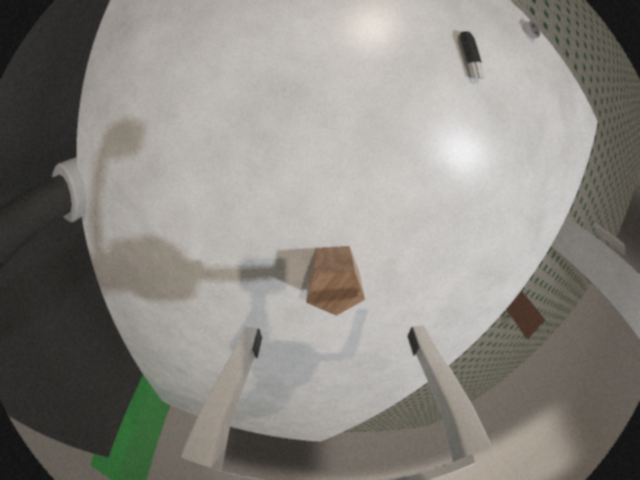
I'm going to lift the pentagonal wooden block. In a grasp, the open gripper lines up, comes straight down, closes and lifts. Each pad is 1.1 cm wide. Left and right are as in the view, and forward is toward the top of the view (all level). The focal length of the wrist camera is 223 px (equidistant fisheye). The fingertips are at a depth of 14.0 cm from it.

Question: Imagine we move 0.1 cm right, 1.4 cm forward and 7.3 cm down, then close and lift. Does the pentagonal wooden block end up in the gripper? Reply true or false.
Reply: true

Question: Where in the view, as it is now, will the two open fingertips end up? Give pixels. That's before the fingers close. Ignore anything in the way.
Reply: [277, 258] and [389, 258]
